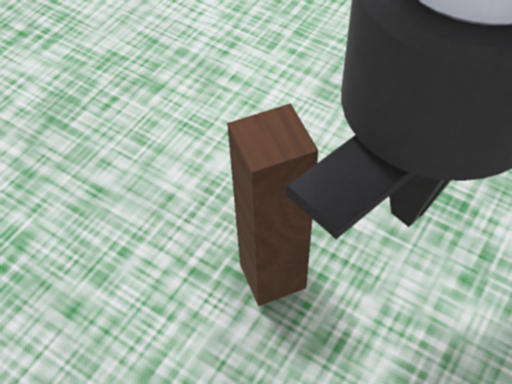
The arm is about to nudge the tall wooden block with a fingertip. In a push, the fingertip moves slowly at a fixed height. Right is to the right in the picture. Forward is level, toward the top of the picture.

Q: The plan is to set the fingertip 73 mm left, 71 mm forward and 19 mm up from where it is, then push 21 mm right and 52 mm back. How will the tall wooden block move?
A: It starts to tip over.

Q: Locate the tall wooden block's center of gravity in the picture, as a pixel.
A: (272, 217)
